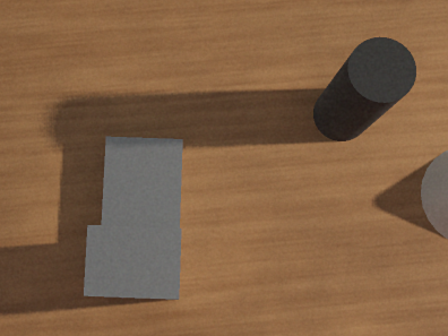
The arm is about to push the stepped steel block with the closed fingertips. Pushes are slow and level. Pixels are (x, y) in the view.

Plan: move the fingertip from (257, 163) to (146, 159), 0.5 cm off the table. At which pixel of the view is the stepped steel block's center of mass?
(138, 246)

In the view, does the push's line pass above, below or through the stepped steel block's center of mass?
Above it

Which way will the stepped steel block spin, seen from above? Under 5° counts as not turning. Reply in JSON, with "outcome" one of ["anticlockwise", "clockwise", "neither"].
{"outcome": "anticlockwise"}
